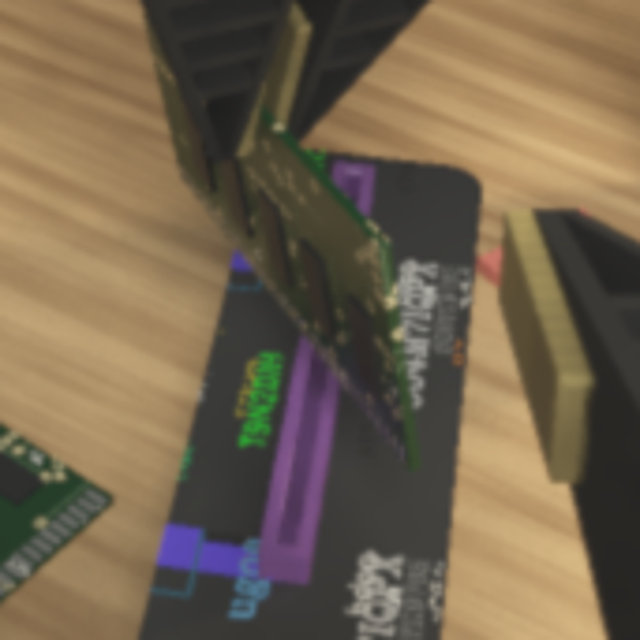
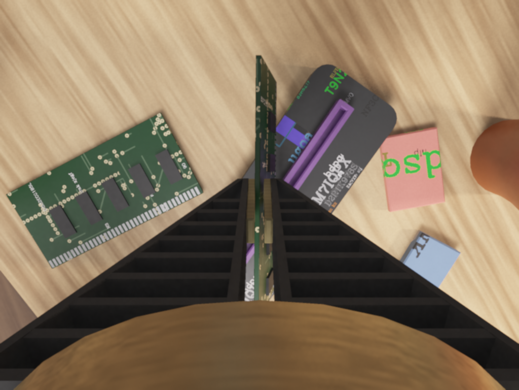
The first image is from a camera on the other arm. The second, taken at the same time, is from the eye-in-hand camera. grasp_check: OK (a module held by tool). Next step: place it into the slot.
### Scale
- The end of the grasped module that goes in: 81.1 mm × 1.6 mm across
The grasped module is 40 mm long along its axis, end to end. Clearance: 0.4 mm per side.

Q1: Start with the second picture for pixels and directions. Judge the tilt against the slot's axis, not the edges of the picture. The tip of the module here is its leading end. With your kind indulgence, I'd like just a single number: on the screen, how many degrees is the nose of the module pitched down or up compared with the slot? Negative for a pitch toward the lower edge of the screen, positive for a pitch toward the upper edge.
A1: -6°
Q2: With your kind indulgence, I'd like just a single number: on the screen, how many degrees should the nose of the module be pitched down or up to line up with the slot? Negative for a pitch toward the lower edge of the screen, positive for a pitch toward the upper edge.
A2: +6°
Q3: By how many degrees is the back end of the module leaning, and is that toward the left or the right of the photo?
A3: 8°, toward the left.
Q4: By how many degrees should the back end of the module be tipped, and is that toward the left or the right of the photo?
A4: 8°, toward the right.
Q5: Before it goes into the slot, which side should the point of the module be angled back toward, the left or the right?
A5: It should be angled back toward the left.
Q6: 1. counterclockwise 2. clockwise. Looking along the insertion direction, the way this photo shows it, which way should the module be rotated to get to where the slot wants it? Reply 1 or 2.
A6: 2
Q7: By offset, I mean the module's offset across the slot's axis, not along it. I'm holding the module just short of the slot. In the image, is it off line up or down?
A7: up
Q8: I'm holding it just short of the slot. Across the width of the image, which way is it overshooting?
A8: To the left.
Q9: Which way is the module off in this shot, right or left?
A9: It's off to the left.
